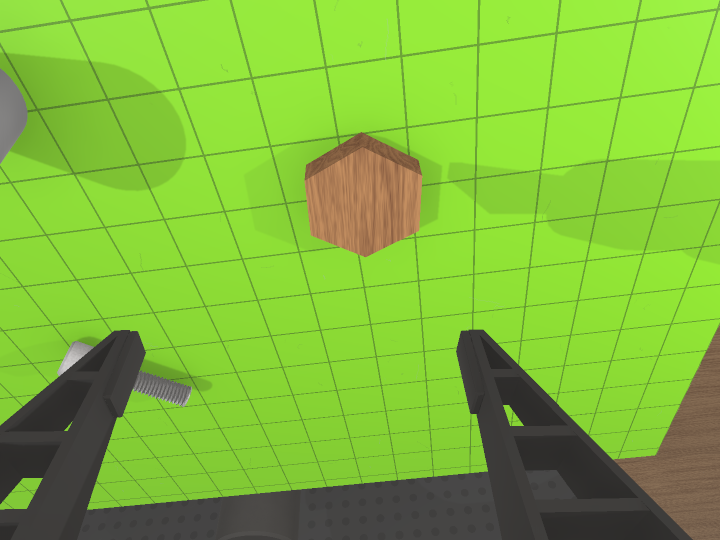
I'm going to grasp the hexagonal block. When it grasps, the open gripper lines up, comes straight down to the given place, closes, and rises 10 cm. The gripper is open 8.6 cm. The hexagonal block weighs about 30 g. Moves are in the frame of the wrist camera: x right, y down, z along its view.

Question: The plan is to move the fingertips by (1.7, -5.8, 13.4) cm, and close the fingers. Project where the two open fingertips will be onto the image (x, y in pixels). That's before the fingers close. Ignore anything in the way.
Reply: (281, 197) and (441, 199)

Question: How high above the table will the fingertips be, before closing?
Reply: 0.8 cm

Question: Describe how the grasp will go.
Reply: It's held firmly, and lifts cleanly.

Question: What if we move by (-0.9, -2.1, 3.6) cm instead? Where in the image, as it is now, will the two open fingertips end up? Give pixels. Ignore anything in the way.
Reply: (161, 264) and (412, 264)

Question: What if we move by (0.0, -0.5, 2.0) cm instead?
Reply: (170, 315) and (445, 315)
